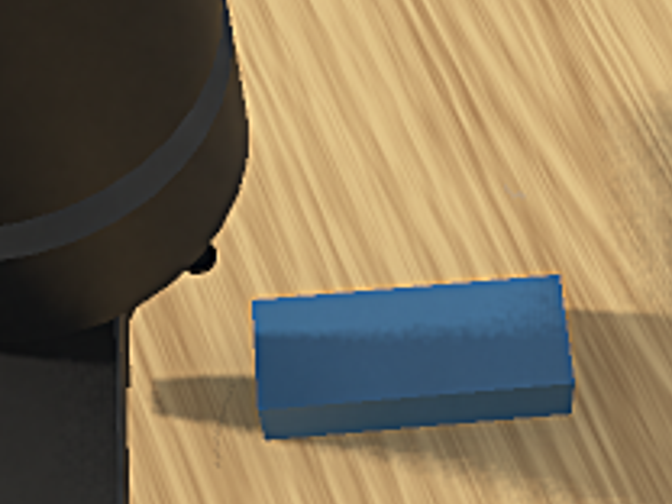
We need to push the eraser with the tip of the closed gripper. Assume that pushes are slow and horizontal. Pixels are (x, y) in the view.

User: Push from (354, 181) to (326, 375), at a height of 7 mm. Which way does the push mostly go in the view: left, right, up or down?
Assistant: down

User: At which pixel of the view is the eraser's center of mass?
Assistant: (412, 357)

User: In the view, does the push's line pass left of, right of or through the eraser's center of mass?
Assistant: Left of it

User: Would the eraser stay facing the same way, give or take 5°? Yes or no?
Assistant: No
